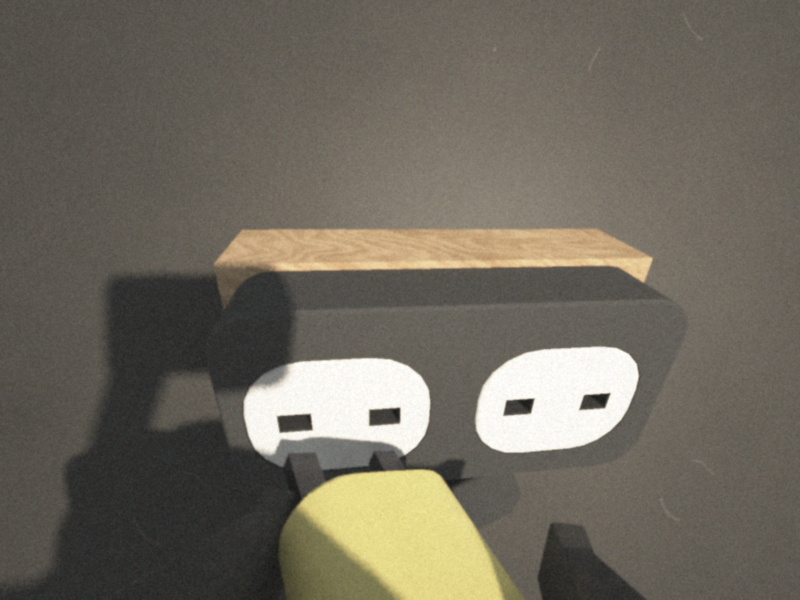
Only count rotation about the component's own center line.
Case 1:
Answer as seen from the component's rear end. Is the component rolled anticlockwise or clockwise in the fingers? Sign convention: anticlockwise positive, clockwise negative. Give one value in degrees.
-23

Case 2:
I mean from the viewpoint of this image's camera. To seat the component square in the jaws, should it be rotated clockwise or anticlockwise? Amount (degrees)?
23° anticlockwise
